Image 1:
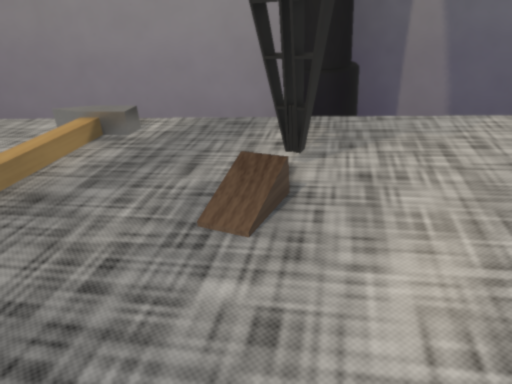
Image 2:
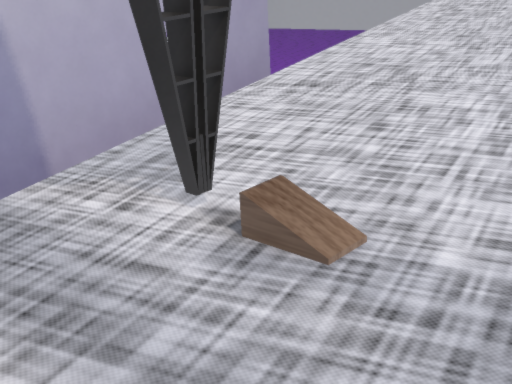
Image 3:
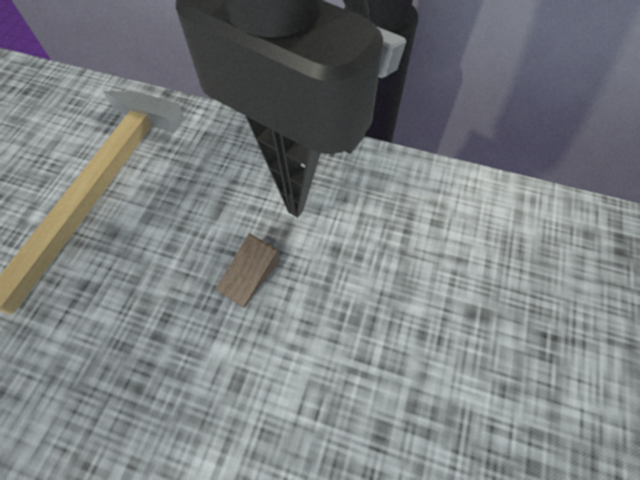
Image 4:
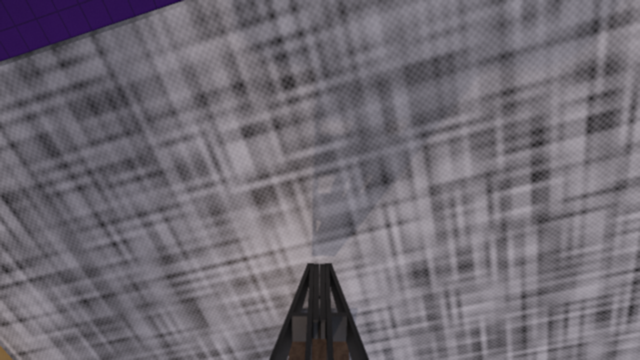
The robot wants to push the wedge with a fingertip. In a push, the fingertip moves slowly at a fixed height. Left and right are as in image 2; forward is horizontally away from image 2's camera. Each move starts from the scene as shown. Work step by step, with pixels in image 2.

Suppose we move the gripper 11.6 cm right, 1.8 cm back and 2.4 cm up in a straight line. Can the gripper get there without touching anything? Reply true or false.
Path of the gripper's tip: [198, 191] to [431, 146]
Height above the table: 0.8 cm to 3.3 cm
Nothing is in the way.
Answer: true

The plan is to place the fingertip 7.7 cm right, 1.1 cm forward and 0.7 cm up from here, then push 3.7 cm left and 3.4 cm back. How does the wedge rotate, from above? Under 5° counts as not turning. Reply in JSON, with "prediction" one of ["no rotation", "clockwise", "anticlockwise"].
Center of mass: [291, 220]
Path: [343, 163] to [275, 190]
Looking along the push, its line passes 1.9 cm right of the center of mass.
Pushing on the right turns it counterclockwise.
Answer: {"prediction": "anticlockwise"}

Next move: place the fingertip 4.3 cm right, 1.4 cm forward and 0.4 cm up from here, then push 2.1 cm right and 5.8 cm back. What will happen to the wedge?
Center of mass: [291, 220]
Path: [280, 171] to [329, 210]
Looking along the push, its line passes 1.6 cm left of the center of mass.
Pushing on the left turns it clockwise.
Answer: It slides, and turns clockwise by about 10° (seen from above).

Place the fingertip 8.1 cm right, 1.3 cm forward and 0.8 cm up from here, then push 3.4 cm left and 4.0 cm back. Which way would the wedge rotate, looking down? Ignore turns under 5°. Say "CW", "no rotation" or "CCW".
Center of mass: [291, 220]
Path: [351, 161] to [289, 190]
Looking along the push, its line passes 1.0 cm right of the center of mass.
Pushing on the right turns it counterclockwise.
Answer: CCW

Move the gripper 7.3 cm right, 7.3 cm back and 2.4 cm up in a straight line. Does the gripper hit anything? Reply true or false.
Path of the gripper's tip: [198, 191] to [357, 191]
Height above the table: 0.8 cm to 3.2 cm
After 4.2 cm, a finger hits the wedge at [265, 181].
Answer: true

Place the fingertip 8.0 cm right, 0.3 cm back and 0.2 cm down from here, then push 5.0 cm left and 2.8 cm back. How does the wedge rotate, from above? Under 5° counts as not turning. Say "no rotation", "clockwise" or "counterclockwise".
Center of mass: [291, 220]
Path: [354, 189] to [256, 215]
Looking along the push, its line passes 1.8 cm right of the center of mass.
Pushing on the right turns it counterclockwise.
Answer: counterclockwise
